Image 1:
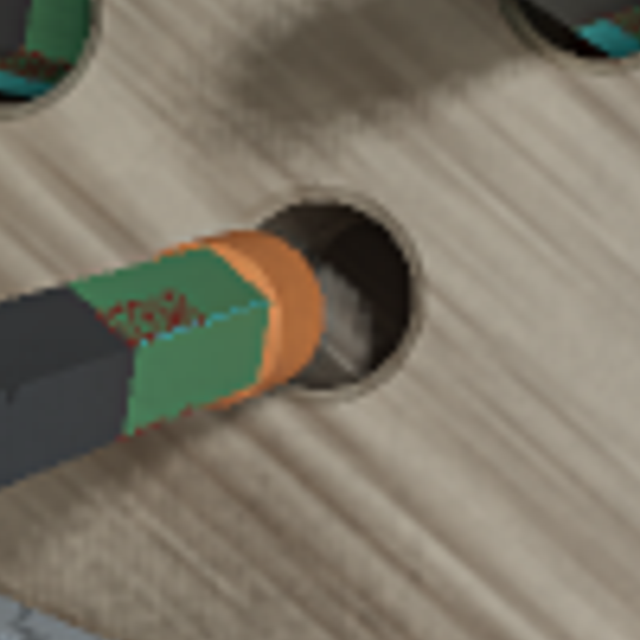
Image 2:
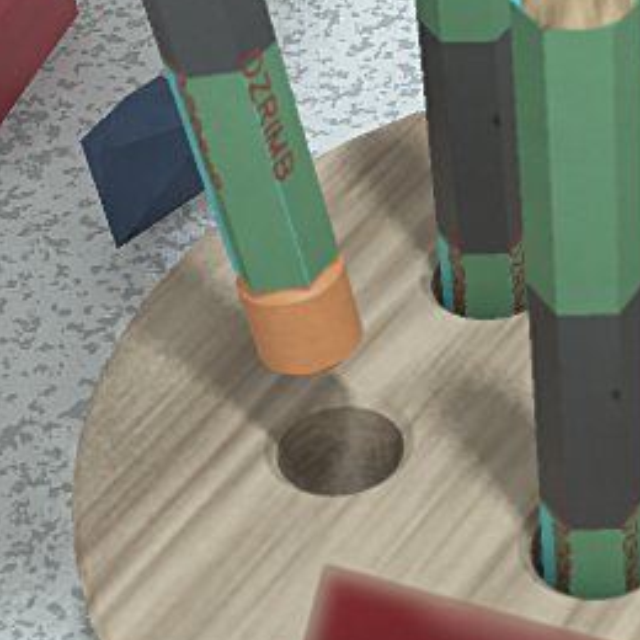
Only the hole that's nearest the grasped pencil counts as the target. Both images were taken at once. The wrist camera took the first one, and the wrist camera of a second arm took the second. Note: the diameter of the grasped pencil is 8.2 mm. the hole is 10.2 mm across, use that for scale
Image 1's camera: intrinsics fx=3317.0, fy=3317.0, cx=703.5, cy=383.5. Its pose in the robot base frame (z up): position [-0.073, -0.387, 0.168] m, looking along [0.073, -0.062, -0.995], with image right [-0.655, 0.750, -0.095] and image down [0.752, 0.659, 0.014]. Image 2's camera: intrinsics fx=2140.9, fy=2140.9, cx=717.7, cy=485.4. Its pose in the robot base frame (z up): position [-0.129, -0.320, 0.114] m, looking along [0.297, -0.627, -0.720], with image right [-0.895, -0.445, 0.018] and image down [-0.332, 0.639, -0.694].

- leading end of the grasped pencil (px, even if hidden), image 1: (252, 308)
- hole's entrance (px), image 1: (316, 295)
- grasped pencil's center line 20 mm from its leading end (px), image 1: (111, 356)
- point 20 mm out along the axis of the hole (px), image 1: (228, 290)
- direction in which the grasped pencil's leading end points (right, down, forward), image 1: [0.19, -0.13, 0.97]
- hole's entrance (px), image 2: (339, 442)
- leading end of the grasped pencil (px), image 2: (314, 349)
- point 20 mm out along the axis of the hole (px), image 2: (309, 250)
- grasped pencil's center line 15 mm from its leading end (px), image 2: (263, 191)
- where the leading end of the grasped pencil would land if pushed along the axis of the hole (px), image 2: (327, 432)
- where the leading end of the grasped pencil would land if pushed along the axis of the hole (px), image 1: (290, 309)
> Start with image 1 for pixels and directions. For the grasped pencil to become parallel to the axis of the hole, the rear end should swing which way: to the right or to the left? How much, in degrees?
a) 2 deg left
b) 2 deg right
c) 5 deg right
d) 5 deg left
c
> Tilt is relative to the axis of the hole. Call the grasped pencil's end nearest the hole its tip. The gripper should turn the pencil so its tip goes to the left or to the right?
So the tip goes to the left.
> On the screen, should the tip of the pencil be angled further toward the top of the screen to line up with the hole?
No
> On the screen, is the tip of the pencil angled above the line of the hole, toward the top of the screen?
Yes
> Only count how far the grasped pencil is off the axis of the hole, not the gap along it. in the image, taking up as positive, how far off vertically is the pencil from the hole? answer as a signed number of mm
-1 mm
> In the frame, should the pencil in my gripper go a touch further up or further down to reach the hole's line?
up
